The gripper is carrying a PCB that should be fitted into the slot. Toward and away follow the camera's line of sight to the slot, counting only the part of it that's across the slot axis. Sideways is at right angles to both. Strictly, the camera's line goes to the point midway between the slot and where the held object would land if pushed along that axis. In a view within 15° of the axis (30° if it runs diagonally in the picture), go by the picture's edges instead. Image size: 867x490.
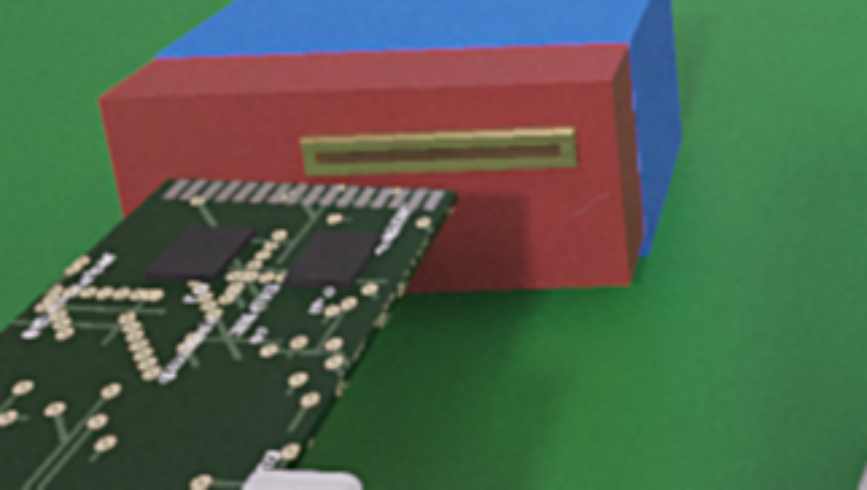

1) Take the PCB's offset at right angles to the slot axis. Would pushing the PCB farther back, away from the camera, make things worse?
No

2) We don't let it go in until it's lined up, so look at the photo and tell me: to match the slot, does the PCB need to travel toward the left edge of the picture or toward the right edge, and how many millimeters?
Toward the right edge, 9.7 mm

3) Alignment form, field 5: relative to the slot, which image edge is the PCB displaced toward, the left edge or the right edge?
Left edge

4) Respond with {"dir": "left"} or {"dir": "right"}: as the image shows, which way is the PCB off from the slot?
{"dir": "left"}

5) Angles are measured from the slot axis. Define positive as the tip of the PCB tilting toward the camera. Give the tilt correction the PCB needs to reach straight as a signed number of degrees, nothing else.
-2

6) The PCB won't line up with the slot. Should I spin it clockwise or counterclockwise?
Spin it 4° counterclockwise.
